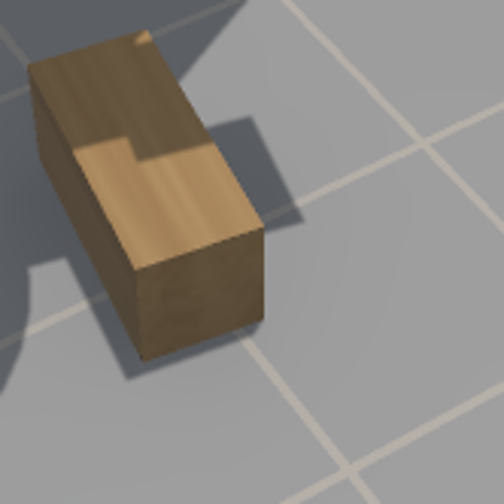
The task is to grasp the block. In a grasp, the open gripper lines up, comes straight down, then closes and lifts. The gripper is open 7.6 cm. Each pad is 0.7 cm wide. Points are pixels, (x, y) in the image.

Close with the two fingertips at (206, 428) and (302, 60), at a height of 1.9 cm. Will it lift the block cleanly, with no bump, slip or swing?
No.
